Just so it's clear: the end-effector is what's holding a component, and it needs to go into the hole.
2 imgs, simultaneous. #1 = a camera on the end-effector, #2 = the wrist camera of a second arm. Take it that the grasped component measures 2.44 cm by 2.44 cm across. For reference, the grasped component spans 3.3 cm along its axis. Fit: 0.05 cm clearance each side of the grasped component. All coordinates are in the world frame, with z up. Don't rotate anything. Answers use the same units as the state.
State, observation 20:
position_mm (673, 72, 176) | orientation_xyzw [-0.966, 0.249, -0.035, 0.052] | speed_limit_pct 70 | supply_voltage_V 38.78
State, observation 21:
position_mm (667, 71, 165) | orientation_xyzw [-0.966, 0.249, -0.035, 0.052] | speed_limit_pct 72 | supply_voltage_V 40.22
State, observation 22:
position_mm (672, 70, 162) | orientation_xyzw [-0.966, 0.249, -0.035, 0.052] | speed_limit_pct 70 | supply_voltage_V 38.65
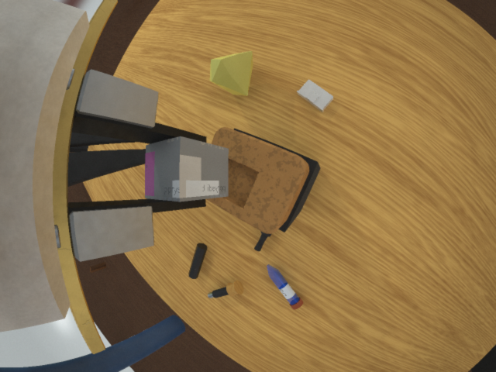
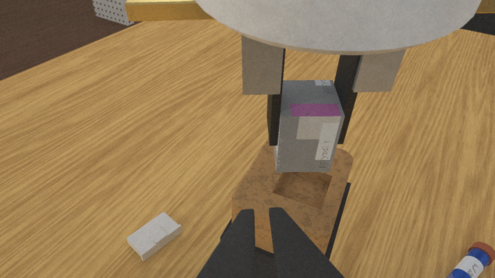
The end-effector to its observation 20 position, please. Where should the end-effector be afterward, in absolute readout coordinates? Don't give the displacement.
(673, 72, 176)
